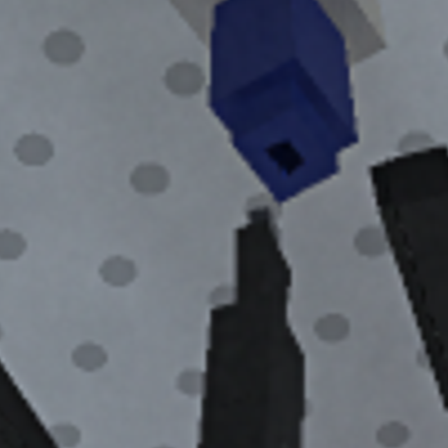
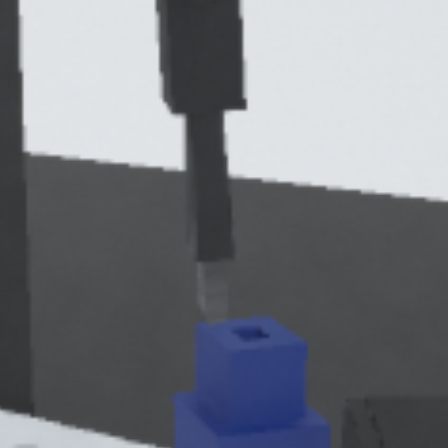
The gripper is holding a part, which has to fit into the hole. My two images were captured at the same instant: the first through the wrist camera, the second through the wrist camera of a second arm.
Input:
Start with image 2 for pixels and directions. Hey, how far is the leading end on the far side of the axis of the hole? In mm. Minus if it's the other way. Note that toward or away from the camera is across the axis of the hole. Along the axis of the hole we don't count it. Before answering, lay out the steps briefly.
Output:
Image 2: leading end at (214, 319), hole at (250, 333)
Image 1: leading end at (265, 215), hole at (285, 157)
Let g be the gap along the axis, d the offset away from image 2's camera, and s the offset to the right in image 2
s ≈ -3.7 mm
In image 2 it looks 1.3 mm out along the axis: 0.95 g + 0.3 d = 1.3
In image 1 it looks 7.0 mm out along the axis: 0.49 g - 0.86 d - 0.14 s = 7.0
Solving: g = 3.2 mm, d = -5.7 mm
Answer: -5.7
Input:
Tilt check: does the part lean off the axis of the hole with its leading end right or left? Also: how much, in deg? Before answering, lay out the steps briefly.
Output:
Leading end at (214, 319)
30 mm back along its center line: (198, 30)
If it were straight, that would be at (215, 27)
The difference has a component of 16.2 px left
At about 10.25 px/mm, that's 16.2 / 10.25 = 1.6 mm
Its tail end leans asin(1.6 / 30) = 3° that way, so its leading end points right
Answer: 3° right
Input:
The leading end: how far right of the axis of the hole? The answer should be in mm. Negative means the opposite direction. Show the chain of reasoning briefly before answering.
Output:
Leading end at (214, 319), hole at (250, 333)
Gap along the axis ≈ 3.2 mm
Pushed straight in, it lands at (214, 349)
Its miss has a component of 35.5 px left
Scale that way ≈ 9.5 px/mm
Offset = 35.5 / 9.5 = 3.7 mm
Answer: -3.7
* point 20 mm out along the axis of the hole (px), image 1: (290, 247)
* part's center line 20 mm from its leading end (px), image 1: (259, 317)
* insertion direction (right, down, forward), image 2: [0.03, 0.96, 0.29]
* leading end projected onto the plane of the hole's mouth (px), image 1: (265, 202)
